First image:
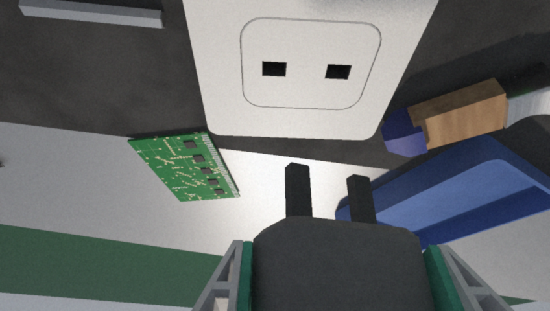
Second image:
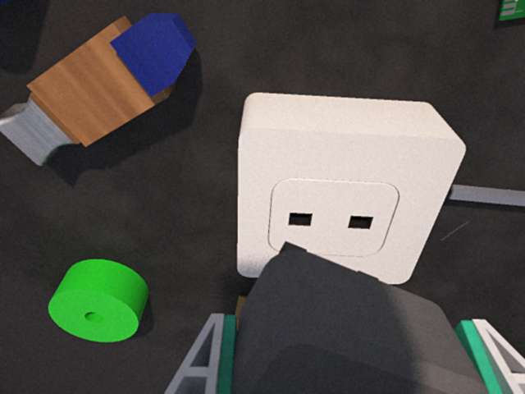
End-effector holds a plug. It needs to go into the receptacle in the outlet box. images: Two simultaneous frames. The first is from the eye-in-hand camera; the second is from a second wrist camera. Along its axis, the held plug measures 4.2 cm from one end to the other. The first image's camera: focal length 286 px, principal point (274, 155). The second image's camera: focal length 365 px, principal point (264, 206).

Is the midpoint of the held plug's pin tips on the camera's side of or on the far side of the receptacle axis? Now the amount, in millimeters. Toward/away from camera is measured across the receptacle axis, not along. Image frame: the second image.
camera's side, 13.6 mm
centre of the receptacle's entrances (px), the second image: (330, 220)
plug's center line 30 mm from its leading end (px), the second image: (348, 354)
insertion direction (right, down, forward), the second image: [0.02, -0.61, 0.79]

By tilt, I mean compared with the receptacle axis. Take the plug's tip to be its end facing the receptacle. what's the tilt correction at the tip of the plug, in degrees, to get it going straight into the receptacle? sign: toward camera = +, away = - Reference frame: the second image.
+10°

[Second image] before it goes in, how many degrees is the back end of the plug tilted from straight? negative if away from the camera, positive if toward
+10°
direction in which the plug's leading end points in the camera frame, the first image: [0.00, -0.89, 0.45]

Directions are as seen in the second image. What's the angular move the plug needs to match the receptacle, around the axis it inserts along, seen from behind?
21 degrees counterclockwise
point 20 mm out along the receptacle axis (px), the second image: (338, 261)
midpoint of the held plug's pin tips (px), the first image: (328, 171)
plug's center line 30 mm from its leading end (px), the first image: (338, 276)
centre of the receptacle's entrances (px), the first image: (306, 70)
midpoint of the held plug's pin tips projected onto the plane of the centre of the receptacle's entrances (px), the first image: (318, 98)
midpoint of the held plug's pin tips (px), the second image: (329, 264)

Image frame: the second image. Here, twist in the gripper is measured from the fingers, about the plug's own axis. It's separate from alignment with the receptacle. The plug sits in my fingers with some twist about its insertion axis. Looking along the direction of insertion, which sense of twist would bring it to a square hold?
Counterclockwise
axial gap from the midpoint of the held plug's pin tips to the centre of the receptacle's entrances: 33.1 mm

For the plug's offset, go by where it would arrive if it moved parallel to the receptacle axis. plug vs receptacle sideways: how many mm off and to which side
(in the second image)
2.8 mm, left

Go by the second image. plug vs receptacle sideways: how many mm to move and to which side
2.8 mm, right

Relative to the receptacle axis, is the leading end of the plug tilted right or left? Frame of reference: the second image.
left

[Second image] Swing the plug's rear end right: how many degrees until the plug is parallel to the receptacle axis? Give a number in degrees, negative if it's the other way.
-2
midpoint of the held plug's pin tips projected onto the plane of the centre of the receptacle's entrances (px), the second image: (317, 192)
